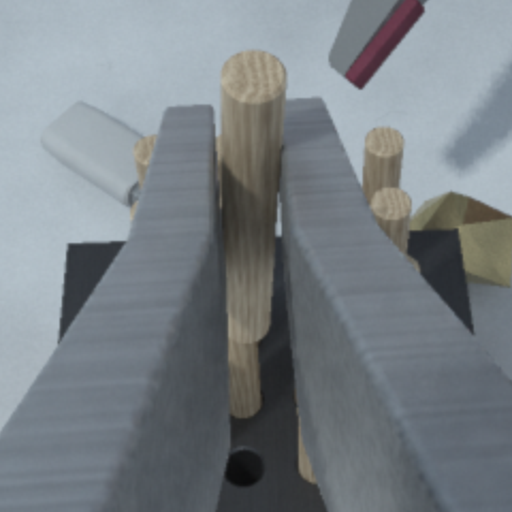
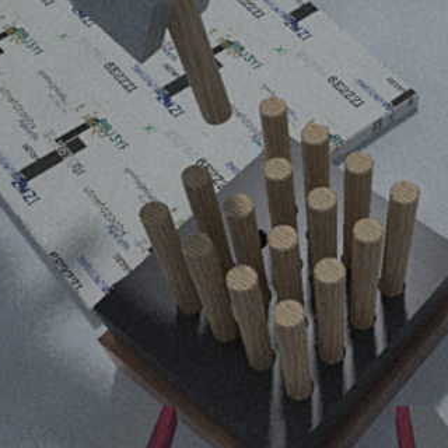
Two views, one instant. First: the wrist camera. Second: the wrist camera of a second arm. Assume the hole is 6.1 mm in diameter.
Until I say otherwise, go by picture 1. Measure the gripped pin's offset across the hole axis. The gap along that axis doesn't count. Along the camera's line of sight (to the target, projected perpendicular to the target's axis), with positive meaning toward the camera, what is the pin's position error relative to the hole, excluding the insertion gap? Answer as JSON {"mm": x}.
{"mm": 1.1}

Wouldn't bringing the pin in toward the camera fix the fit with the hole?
No

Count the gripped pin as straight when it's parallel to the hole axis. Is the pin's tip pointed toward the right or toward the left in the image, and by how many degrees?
Toward the left, 3°

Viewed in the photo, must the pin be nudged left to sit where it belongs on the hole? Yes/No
Yes

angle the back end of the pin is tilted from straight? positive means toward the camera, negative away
+6°

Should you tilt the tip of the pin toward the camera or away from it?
toward

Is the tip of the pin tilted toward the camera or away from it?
away
